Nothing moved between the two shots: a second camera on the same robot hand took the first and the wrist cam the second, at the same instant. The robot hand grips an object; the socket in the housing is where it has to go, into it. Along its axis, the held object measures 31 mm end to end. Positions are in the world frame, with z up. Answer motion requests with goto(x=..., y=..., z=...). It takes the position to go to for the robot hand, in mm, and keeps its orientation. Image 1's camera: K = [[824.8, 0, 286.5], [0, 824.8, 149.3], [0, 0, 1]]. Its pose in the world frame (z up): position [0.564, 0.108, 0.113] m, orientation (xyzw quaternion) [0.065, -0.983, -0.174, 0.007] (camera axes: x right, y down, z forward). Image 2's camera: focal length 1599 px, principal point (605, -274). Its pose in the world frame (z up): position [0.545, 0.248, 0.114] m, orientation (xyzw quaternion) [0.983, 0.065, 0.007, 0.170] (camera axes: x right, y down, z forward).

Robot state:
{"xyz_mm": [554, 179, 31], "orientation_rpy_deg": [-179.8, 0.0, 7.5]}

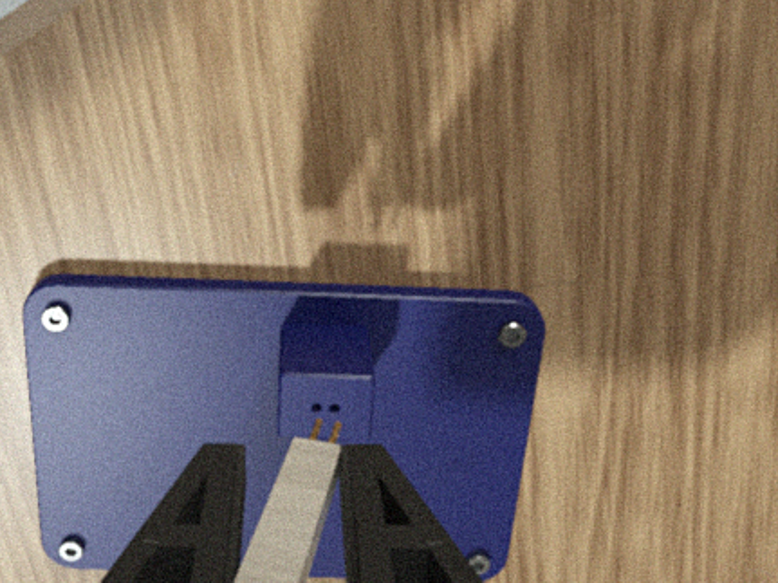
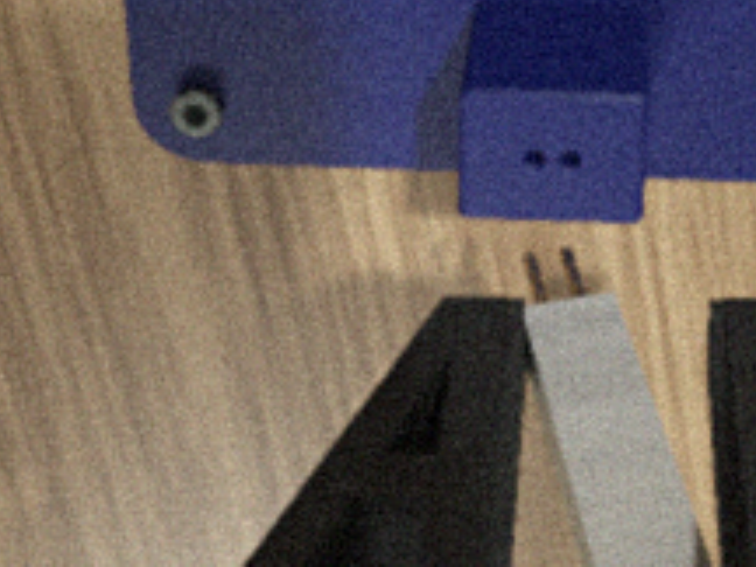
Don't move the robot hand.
goto(x=554, y=179, z=31)

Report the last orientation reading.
[-179.8, 0.0, 7.5]

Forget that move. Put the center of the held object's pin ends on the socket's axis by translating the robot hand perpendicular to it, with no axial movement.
goto(x=554, y=182, z=31)
